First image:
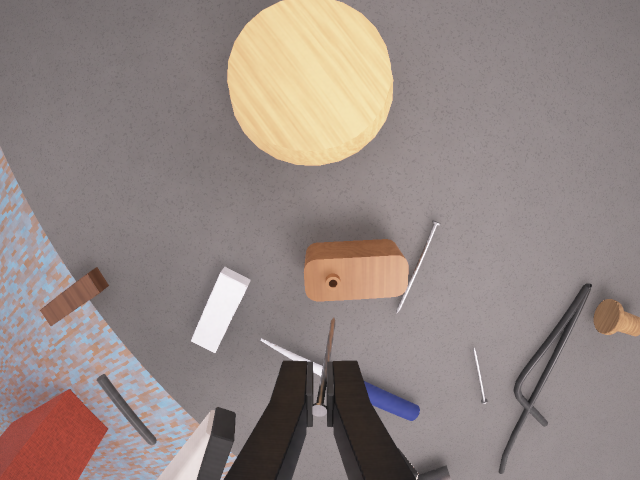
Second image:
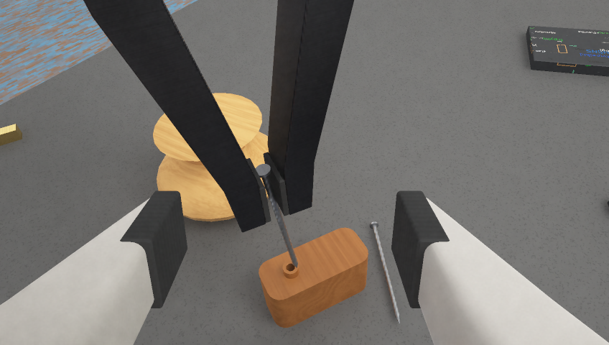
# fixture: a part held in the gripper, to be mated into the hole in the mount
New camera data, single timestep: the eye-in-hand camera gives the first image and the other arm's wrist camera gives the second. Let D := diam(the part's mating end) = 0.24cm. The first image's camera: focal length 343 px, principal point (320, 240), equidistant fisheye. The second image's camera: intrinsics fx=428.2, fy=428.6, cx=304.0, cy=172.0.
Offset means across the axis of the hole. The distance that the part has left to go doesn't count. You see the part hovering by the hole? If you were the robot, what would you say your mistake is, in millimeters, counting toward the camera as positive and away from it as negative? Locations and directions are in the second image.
+10 mm

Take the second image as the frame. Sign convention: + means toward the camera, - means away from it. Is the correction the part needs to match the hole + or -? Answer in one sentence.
The correction is -.

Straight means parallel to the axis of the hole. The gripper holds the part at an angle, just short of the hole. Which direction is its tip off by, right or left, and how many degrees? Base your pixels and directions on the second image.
Right, 6 degrees

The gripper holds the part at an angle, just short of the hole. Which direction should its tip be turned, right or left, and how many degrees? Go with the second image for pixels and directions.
Left, 6 degrees

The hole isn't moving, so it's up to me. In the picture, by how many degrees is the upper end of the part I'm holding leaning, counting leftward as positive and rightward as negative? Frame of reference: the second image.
6°

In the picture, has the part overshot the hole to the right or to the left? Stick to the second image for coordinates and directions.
It has overshot to the right.

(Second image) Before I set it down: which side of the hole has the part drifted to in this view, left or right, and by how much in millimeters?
Right, 3 millimeters

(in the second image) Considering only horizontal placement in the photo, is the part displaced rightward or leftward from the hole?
It's displaced rightward.
